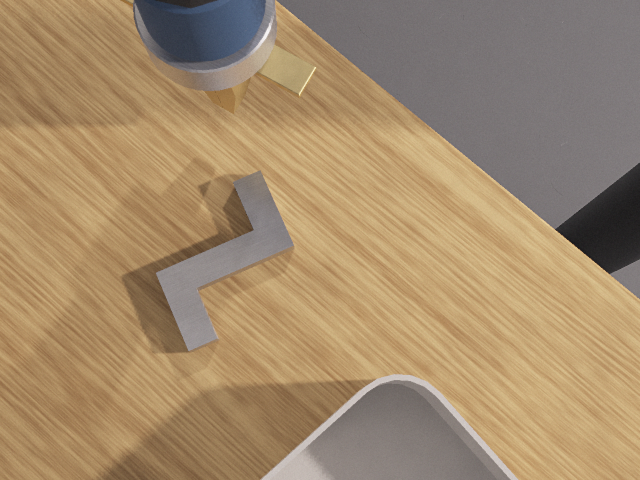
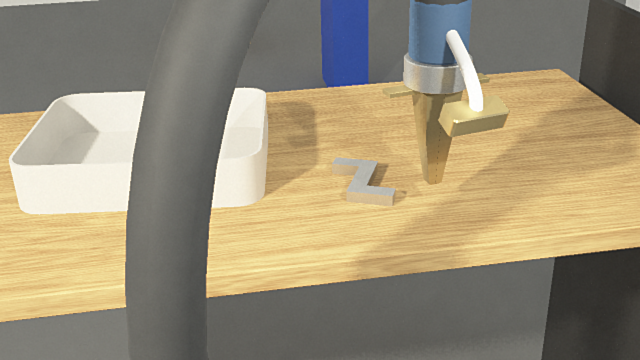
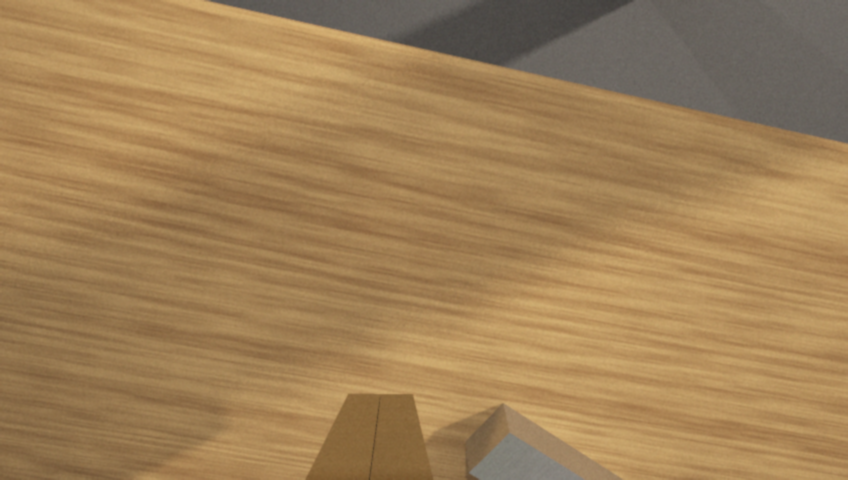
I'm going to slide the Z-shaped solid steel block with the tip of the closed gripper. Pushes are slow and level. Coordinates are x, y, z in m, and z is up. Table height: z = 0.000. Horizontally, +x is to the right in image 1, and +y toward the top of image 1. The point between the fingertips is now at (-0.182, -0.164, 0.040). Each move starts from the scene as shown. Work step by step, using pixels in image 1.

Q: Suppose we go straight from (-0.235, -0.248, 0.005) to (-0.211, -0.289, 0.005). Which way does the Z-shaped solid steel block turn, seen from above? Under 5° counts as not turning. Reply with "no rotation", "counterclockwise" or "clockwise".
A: Center of mass: (226, 260)
Path: (157, 227) to (188, 283)
Looking along the push, its line passes 0.031 m right of the center of mass.
Pushing on the right turns it counterclockwise.
Answer: counterclockwise

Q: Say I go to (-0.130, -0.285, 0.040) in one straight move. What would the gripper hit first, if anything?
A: Path of the gripper's tip: (229, 99) to (303, 271)
Height above the table: 0.040 m to 0.040 m
Nothing is in the way.
Answer: Nothing
